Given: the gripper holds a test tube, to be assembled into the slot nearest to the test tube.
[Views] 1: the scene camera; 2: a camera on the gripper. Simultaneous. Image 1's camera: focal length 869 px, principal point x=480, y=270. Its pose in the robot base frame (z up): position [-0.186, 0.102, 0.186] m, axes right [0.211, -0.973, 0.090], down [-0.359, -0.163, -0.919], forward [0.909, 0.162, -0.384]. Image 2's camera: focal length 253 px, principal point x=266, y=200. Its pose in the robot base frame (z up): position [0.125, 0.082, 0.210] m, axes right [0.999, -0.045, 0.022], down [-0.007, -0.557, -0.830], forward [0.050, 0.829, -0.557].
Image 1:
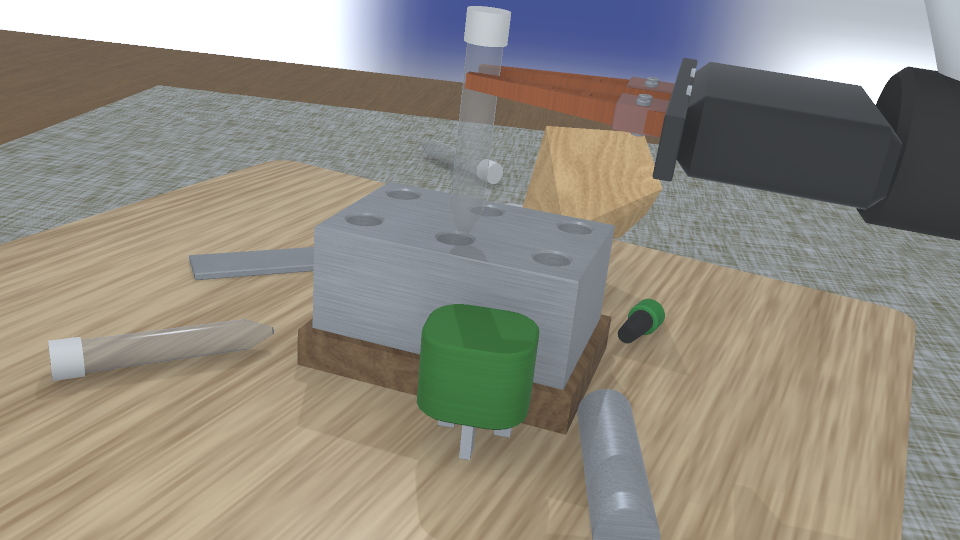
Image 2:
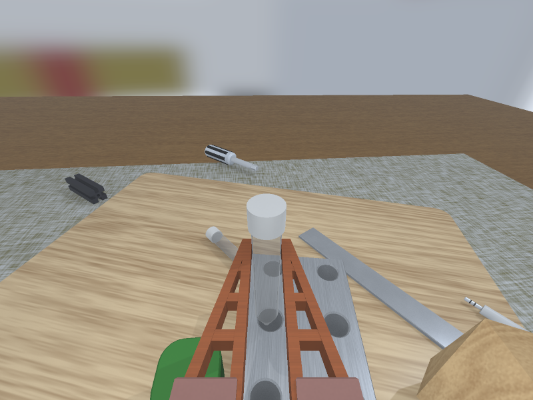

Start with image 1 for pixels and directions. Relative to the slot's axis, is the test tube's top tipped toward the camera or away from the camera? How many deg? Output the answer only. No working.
toward, 2 degrees
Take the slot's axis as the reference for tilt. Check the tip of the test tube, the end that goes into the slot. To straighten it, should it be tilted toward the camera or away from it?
Toward the camera
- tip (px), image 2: x=266, y=322
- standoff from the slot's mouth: 2 mm
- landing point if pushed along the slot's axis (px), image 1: x=462, y=241
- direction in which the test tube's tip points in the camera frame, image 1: [-0.11, 0.91, 0.41]
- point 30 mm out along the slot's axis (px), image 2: x=271, y=287
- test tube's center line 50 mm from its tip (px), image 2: x=266, y=267
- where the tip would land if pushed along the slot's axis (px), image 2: x=266, y=324
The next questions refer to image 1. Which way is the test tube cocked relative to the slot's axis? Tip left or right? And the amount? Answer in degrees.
left, 1 degree
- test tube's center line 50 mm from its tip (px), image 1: x=477, y=112
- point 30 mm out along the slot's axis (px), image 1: x=461, y=166
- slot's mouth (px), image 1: x=455, y=238
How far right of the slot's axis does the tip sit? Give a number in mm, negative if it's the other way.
3
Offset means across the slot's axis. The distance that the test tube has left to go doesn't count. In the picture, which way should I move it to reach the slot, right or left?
left
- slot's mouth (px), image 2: x=270, y=318
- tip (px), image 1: x=463, y=235
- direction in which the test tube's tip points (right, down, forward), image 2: [0.00, 0.81, 0.58]
